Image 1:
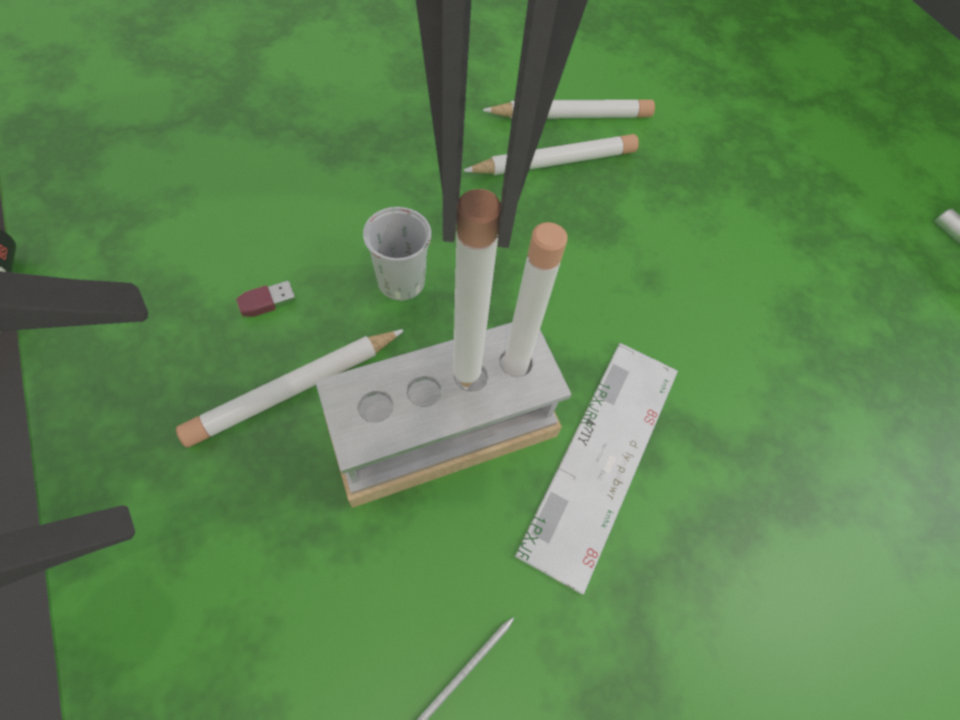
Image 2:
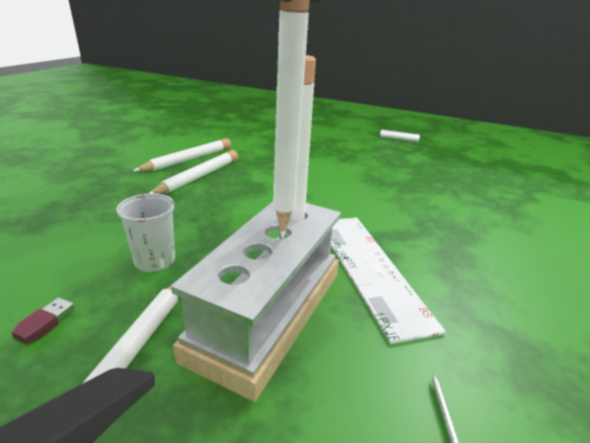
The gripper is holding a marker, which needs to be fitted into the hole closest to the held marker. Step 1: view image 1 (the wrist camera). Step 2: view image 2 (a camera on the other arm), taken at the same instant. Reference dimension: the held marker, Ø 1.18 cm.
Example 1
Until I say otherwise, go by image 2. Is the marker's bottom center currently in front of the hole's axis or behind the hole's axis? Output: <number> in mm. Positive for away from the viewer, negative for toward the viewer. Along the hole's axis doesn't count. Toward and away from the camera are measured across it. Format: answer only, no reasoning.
-7

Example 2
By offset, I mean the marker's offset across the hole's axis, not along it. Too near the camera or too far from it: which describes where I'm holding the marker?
Too near the camera.

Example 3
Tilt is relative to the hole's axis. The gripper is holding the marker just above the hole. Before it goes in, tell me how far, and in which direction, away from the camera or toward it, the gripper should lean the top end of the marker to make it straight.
2 degrees, away from the camera

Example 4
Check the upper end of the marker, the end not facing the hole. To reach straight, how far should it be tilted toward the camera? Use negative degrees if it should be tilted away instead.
-2°

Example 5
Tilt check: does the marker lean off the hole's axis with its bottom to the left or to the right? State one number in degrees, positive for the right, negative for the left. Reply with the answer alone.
-1
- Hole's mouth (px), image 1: (471, 375)
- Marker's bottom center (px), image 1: (465, 388)
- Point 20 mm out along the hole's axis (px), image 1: (473, 355)
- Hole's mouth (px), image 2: (278, 231)
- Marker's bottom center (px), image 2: (282, 237)
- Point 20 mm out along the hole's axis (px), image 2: (279, 200)
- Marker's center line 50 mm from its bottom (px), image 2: (286, 154)
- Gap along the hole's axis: 0 mm
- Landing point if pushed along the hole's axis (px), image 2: (282, 237)
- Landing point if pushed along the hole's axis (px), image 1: (465, 388)

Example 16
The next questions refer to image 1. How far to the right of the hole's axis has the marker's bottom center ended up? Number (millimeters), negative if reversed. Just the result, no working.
-2

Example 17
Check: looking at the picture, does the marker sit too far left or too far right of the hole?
Too far left
